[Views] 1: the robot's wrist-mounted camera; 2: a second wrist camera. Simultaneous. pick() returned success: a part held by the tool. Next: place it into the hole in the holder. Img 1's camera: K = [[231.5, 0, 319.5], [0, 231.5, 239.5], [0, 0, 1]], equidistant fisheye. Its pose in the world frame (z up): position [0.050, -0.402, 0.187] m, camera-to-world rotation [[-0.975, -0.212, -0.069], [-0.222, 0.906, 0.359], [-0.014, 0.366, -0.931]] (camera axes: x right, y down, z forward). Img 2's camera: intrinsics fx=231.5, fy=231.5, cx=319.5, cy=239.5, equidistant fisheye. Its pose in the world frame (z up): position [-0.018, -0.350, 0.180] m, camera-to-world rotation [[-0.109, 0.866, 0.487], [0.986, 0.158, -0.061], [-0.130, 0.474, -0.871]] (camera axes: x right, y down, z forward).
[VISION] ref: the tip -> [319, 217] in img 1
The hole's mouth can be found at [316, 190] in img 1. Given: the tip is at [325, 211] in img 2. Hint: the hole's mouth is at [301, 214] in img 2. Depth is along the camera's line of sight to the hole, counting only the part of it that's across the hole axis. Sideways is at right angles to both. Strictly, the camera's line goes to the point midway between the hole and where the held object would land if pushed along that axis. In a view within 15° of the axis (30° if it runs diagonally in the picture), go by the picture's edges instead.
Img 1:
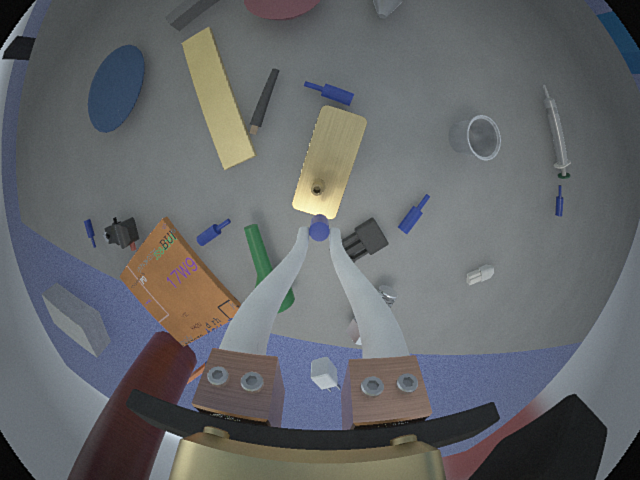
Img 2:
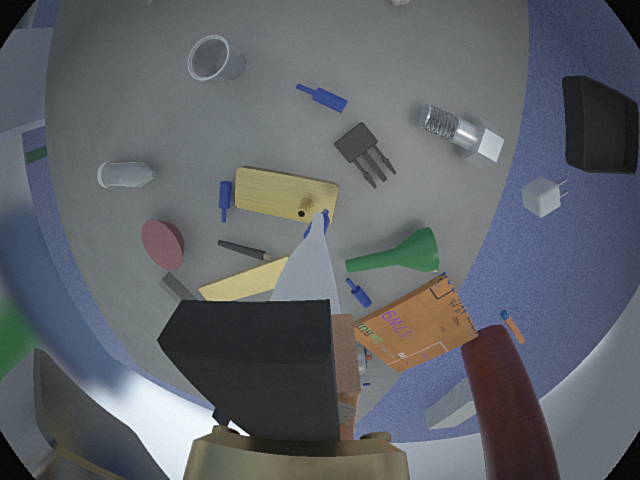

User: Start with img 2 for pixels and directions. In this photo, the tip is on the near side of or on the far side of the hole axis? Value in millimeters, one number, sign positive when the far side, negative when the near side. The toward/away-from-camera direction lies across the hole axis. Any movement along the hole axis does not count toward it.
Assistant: -10.7

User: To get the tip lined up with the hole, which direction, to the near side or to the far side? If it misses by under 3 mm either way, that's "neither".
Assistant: far side

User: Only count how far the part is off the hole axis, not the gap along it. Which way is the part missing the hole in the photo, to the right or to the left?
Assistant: It's missing it to the right.

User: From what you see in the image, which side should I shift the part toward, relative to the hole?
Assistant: The left

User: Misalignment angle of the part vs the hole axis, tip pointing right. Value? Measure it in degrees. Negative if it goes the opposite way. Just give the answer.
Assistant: 4
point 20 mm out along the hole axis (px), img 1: [315, 195]
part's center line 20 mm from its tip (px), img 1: [319, 223]
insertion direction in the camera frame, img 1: [0.01, -0.37, 0.93]
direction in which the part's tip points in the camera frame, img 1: [0.01, -0.30, 0.95]
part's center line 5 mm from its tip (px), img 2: [324, 214]
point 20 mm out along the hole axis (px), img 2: [295, 225]
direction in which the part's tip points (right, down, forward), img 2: [0.20, -0.47, 0.86]
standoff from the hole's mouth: 4.4 mm
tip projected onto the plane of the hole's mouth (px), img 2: [326, 209]
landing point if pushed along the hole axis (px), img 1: [320, 215]

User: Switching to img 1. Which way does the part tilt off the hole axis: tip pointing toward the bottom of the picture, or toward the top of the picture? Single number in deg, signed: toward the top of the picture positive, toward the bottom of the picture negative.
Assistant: -4

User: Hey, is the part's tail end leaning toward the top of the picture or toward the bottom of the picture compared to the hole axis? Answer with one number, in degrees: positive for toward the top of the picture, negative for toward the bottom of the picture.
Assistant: 4
